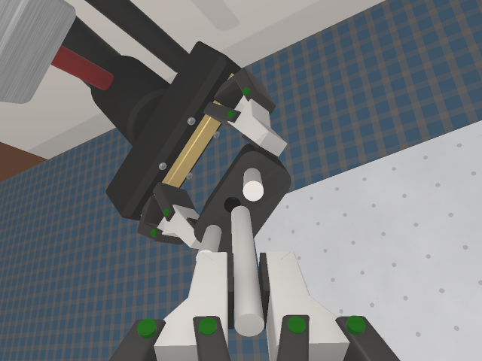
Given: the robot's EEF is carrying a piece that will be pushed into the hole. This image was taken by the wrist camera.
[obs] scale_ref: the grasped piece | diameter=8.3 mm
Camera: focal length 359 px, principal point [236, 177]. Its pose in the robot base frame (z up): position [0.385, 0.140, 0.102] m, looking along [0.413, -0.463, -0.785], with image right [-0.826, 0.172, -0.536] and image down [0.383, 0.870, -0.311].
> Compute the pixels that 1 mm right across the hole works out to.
2.0

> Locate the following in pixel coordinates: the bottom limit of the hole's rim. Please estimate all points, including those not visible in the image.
[232, 213]

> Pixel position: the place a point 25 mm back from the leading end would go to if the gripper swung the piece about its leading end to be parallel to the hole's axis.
[239, 232]

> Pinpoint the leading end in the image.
[240, 214]

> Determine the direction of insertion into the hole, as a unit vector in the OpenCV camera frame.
[0.03, -0.18, 0.98]

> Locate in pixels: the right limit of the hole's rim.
[241, 205]

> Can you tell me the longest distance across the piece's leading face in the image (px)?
19 px

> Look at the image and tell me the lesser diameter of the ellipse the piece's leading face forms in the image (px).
16 px

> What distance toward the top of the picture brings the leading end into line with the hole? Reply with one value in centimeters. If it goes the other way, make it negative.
-0.14

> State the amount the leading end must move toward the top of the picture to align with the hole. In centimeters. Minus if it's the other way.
-0.14

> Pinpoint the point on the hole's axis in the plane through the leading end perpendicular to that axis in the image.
[230, 217]

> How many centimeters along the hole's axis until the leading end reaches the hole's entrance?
Hard to tell when looking along the axis: roughly 1.40 to 3.30 cm. A side view would help.

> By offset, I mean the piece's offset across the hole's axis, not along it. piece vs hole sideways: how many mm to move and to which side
4.4 mm, left

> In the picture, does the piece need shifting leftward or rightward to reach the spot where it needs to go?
It needs shifting leftward.

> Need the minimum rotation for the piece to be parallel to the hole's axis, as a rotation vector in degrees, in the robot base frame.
[12, 0, 5]

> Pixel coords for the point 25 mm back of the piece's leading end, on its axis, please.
[243, 245]

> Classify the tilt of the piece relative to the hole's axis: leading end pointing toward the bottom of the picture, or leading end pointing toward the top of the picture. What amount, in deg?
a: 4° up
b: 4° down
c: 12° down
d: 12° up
d

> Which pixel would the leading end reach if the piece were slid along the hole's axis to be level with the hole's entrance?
[241, 202]

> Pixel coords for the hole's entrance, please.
[232, 205]

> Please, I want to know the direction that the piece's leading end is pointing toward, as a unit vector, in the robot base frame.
[0.26, -0.77, -0.59]

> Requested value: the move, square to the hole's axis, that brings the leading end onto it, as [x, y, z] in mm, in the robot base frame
[4.3, 0.2, 1.7]

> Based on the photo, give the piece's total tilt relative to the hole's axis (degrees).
13°
